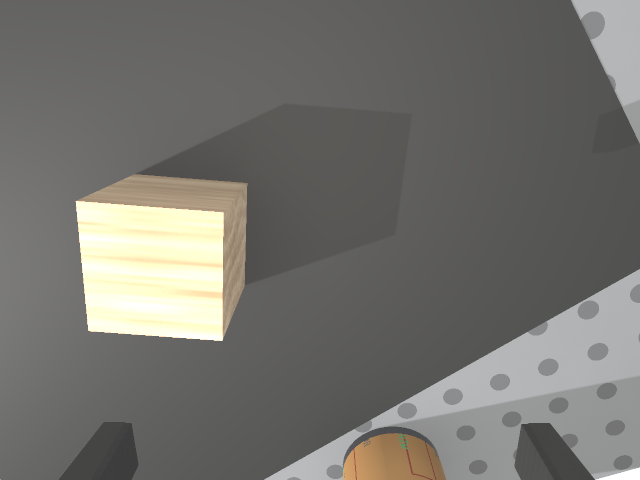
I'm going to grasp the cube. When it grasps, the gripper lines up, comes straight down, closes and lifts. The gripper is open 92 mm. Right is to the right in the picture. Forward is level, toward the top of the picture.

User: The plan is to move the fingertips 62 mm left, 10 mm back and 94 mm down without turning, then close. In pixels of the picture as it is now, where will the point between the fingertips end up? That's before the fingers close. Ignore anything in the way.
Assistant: [185, 304]

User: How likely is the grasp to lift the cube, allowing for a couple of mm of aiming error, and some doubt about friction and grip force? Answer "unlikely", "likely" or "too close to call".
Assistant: too close to call

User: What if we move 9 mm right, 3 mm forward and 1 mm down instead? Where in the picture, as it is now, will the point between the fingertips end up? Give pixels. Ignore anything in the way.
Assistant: [363, 429]

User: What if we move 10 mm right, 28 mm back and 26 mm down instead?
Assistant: [356, 454]
